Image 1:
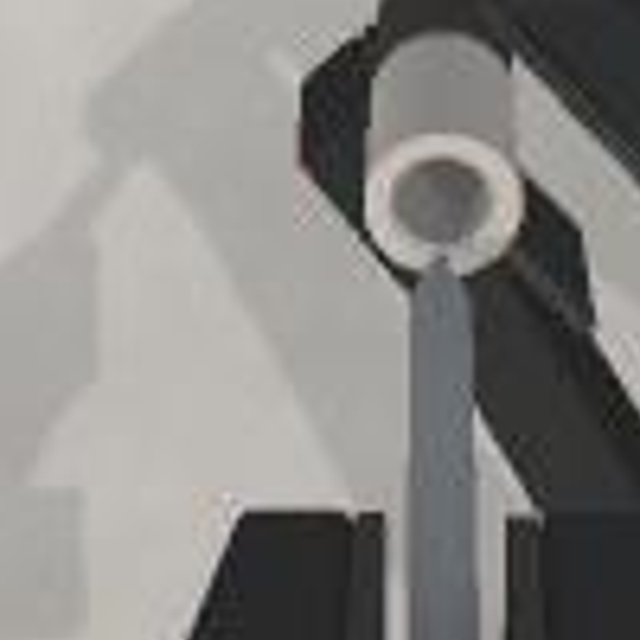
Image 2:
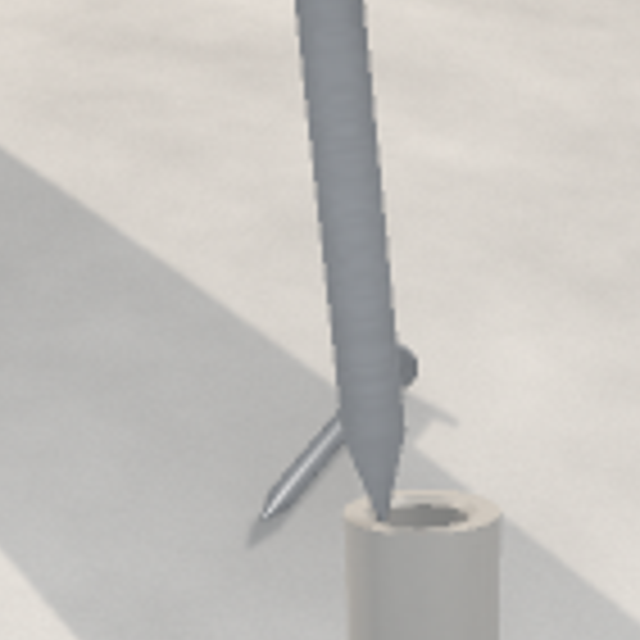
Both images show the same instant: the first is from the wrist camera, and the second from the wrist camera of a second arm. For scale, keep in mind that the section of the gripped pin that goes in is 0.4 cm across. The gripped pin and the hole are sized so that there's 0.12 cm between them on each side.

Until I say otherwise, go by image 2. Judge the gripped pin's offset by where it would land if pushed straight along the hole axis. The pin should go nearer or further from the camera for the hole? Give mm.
Further, 2.5 mm.
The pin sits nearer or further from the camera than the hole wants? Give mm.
Nearer, 2.5 mm.
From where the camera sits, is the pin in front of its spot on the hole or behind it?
in front
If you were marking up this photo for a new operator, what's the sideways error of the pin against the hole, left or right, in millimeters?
Left, 2.6 mm
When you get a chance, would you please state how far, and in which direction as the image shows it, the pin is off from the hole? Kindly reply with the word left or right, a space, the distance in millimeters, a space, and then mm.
left 2.6 mm
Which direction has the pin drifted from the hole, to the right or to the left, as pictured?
It has drifted to the left.
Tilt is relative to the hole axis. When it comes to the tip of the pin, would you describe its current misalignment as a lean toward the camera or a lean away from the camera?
Away
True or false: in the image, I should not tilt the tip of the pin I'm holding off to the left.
False
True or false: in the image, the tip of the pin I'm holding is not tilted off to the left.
True
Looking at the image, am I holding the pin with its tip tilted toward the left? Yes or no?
No
